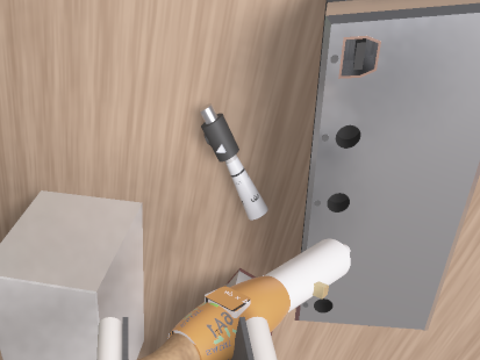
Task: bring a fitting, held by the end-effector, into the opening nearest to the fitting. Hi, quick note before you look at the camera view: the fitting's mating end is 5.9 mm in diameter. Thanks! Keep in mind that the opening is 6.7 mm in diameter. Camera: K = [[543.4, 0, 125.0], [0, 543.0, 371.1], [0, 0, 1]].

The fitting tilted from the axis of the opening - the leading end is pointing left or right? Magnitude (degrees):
32° right
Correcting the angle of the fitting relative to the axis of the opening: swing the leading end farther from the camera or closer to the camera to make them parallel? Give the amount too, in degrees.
9° closer
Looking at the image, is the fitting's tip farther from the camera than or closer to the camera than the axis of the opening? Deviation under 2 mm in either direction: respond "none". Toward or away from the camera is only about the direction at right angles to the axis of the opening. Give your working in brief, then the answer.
Leading end at [344, 250], opening at [338, 202]
Gap along the axis ≈ 28.5 mm
Pushed straight in, it lands at [346, 198]
Its miss has a component of 4.1 px closer to the camera
Scale that way ≈ 2.93 px/mm
Offset = 4.1 / 2.93 = 1.4 mm
Final answer: none
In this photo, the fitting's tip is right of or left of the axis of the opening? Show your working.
Leading end at [344, 250], opening at [338, 202]
Gap along the axis ≈ 28.5 mm
Pushed straight in, it lands at [346, 198]
Its miss has a component of 8.2 px right
Scale that way ≈ 3.45 px/mm
Offset = 8.2 / 3.45 = 2.4 mm
Final answer: right
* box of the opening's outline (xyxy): [327, 193, 349, 212]
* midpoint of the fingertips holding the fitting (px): [180, 348]
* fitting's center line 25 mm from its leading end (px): [287, 286]
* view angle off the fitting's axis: 39°
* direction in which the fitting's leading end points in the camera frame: [0.76, -0.47, 0.44]
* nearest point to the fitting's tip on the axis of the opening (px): [335, 254]
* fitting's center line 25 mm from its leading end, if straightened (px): [342, 307]
